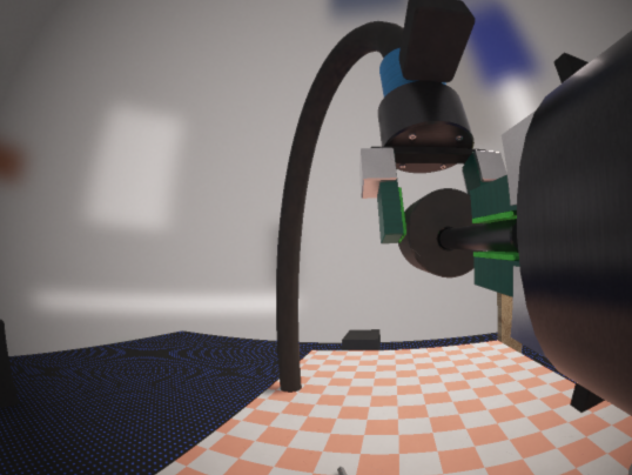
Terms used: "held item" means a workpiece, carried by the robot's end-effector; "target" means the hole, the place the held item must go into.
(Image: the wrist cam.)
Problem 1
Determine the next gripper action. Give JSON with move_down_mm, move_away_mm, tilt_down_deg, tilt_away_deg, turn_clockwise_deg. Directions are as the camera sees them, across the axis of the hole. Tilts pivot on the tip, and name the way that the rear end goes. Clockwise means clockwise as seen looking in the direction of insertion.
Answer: {"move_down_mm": 0.0, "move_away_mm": -0.2, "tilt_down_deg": 0, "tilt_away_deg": 0, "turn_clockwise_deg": 0}
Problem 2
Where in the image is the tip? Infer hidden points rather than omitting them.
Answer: (449, 238)
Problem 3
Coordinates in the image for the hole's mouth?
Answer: (448, 238)
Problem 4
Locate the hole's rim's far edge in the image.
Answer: (458, 238)
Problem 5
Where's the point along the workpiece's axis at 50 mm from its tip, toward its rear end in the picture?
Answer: (489, 236)
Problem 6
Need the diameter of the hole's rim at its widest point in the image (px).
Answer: 22 px
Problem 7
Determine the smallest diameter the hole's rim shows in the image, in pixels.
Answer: 20 px
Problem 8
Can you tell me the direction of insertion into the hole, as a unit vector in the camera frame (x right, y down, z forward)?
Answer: [0.00, 0.01, 1.00]
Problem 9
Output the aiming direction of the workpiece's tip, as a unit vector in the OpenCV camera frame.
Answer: [0.00, 0.01, 1.00]
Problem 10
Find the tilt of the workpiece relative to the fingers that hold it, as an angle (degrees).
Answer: 0.3°
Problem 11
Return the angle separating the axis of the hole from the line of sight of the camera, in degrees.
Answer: 20.9°
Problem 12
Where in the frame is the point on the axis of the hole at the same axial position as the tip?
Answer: (448, 238)
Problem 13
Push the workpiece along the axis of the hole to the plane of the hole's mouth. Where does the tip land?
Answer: (448, 238)
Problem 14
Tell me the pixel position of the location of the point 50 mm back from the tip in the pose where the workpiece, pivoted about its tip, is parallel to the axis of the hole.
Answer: (489, 236)
